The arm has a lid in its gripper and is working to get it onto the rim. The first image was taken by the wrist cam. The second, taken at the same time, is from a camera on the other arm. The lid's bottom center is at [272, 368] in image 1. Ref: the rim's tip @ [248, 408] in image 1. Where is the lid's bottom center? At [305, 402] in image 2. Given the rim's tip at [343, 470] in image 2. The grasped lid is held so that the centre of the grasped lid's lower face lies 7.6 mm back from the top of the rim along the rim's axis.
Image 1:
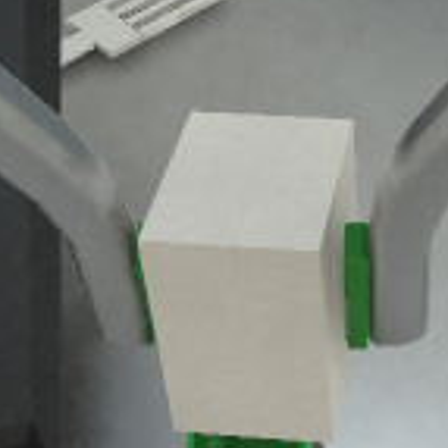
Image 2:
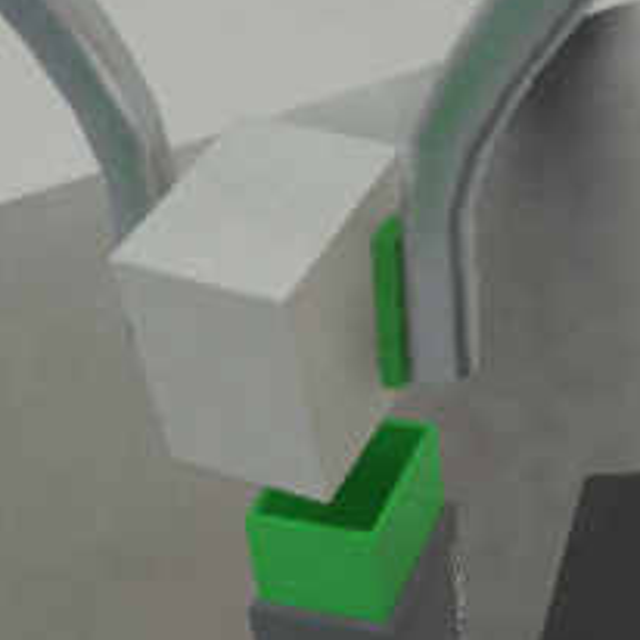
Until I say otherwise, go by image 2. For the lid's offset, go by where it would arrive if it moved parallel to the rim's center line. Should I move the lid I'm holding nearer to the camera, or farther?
I should move it nearer.
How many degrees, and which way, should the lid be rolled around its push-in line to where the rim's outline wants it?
7° counterclockwise.
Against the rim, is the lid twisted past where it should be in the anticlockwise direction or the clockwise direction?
clockwise
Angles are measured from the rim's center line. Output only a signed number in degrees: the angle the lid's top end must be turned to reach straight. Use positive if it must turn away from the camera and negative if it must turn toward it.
8
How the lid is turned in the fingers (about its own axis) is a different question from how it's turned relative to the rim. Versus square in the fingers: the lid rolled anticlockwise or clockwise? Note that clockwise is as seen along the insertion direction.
clockwise
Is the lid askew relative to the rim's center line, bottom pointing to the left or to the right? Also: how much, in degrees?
right, 3°
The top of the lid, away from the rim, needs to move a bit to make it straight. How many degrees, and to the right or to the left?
3° to the right
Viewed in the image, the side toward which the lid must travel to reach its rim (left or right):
Right
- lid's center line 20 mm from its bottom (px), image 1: [255, 219]
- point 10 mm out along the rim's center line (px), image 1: [241, 353]
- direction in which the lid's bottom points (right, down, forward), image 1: [0.02, 0.69, 0.72]
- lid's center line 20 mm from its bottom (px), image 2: [269, 244]
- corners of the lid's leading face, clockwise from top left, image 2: [284, 312], [429, 349], [328, 505], [173, 459]
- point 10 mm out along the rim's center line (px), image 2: [332, 389]
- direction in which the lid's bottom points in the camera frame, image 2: [0.07, 0.72, 0.69]
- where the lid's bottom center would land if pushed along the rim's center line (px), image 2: [314, 463]
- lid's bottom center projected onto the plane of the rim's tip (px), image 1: [276, 410]
